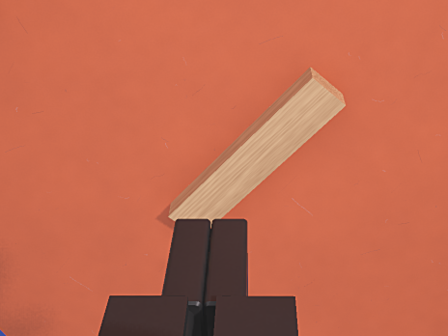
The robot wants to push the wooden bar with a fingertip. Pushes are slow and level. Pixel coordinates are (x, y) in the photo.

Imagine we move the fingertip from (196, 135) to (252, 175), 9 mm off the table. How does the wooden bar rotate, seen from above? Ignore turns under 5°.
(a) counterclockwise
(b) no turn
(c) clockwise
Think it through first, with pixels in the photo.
In the photo, it goes mostly right.
The center of mass is at (251, 158).
The push's line passes below the center of mass.
Pushing right, below the center of mass, turns it counterclockwise.
Answer: a
